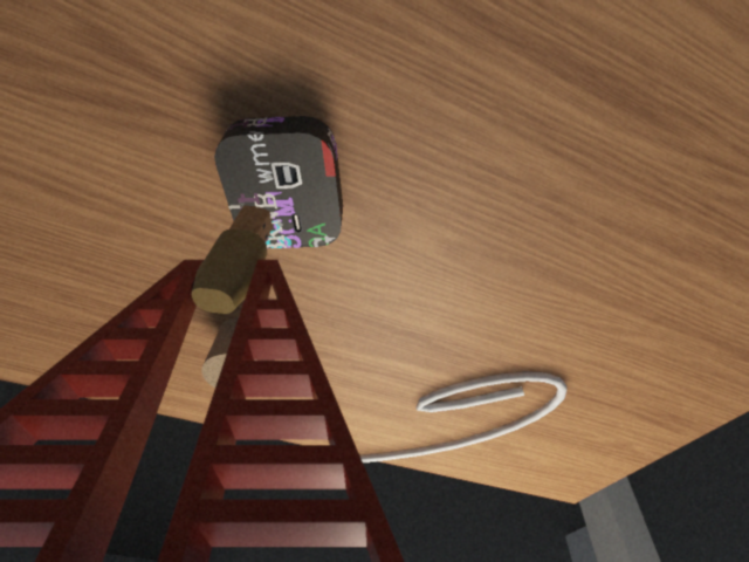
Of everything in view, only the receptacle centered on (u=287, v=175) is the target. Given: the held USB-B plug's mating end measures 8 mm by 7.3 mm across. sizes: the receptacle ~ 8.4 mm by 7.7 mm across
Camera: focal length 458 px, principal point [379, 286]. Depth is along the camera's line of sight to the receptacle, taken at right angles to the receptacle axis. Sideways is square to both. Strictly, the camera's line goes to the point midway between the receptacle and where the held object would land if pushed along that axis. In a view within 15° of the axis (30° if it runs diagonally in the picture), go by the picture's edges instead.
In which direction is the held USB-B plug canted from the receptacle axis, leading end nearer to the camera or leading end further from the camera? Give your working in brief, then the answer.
Leading end at [259, 217]
30 mm back along its center line: [217, 292]
If it were straight, that would be at [234, 291]
The difference has a component of 6.6 px further from the camera
At about 2.92 px/mm, that's 6.6 / 2.92 = 2.3 mm
Its rear end leans asin(2.3 / 30) = 4° that way, so its leading end points nearer to the camera
Answer: nearer

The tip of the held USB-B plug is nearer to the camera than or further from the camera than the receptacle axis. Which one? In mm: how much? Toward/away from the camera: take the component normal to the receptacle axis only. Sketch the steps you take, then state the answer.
Leading end at [259, 217], receptacle at [287, 175]
Gap along the axis ≈ 42.6 mm
Pushed straight in, it lands at [282, 147]
Its miss has a component of 24.8 px nearer to the camera
Scale that way ≈ 2.46 px/mm
Offset = 24.8 / 2.46 = 10.1 mm
Answer: 10.1 mm nearer

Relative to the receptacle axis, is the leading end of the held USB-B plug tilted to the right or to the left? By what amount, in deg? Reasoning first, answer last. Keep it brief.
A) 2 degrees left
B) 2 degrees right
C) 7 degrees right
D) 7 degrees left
Leading end at [259, 217]
30 mm back along its center line: [217, 292]
If it were straight, that would be at [234, 291]
The difference has a component of 16.3 px to the left
At about 4.45 px/mm, that's 16.3 / 4.45 = 3.7 mm
Its rear end leans asin(3.7 / 30) = 7° that way, so its leading end points to the right
Answer: C
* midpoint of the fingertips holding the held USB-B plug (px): [232, 266]
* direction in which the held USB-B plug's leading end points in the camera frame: [0.14, -0.70, 0.70]
